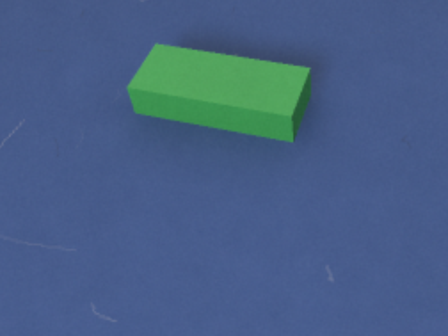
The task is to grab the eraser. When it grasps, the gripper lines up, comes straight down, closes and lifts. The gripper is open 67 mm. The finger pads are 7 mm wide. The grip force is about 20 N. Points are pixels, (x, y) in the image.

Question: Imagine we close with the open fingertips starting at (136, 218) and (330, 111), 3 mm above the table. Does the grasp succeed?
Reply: No.
